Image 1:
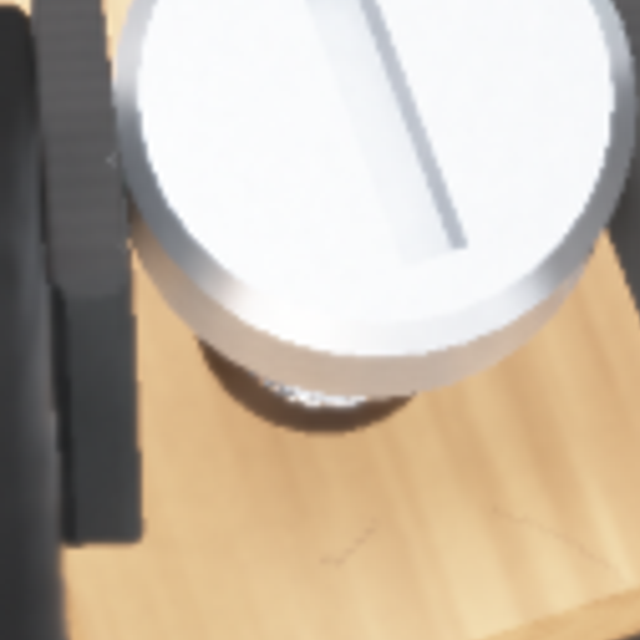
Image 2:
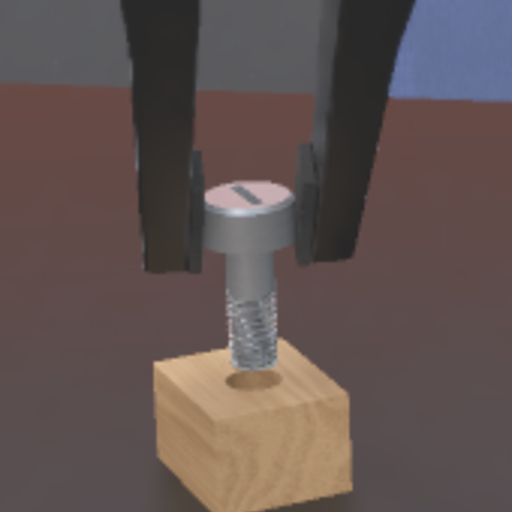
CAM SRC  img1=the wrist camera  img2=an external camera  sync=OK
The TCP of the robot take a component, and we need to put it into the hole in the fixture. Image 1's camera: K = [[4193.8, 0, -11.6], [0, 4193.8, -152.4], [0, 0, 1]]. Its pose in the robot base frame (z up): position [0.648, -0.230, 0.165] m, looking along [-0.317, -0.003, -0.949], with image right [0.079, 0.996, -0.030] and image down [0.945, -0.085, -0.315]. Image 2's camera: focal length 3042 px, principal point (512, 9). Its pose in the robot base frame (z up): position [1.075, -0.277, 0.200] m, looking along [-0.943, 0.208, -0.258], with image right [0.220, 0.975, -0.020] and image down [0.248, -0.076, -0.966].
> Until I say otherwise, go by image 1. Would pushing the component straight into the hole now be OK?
Yes. It's lined up and straight, so push it straight in.
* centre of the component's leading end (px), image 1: (329, 299)
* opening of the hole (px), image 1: (321, 305)
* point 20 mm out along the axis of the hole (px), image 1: (350, 171)
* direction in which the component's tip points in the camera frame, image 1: [0.03, 0.31, 0.95]
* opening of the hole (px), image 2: (254, 379)
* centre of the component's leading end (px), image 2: (254, 363)
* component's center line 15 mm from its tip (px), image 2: (250, 275)
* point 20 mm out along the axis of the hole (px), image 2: (248, 262)
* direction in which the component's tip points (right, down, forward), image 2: [0.02, 0.97, 0.26]
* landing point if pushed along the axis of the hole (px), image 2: (255, 380)
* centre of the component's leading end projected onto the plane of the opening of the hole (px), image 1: (325, 317)
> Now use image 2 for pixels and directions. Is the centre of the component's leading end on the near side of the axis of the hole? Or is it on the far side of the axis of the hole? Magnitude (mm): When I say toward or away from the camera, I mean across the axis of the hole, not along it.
0.4 mm to the near side
